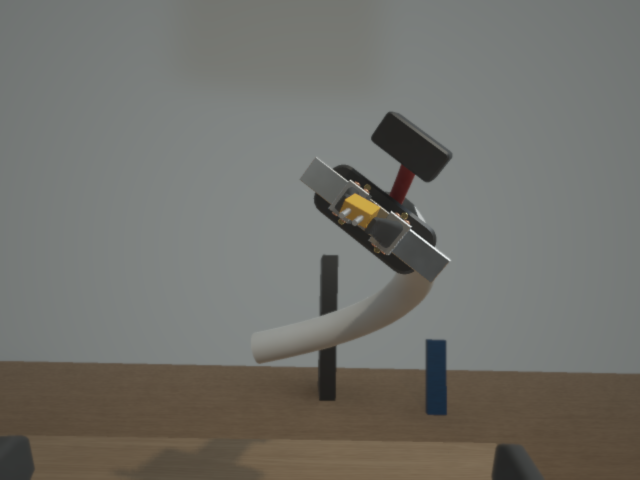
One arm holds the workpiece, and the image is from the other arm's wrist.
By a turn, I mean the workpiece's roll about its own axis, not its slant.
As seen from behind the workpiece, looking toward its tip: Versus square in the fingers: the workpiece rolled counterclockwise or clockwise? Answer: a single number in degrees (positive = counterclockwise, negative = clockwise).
-8.9
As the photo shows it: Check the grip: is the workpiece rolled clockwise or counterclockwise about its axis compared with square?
counterclockwise
